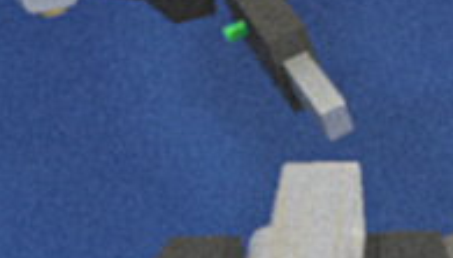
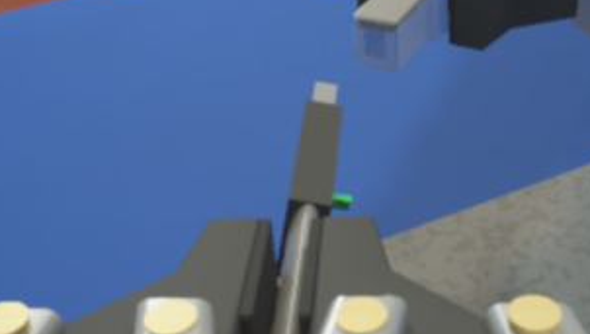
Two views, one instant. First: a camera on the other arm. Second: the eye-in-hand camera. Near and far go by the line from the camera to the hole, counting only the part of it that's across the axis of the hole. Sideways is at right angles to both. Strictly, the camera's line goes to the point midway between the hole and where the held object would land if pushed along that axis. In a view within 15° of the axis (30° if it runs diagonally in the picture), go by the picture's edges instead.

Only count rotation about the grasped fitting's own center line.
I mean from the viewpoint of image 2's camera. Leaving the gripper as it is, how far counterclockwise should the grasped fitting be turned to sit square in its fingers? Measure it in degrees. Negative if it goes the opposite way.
13
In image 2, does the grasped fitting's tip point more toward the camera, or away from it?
Away
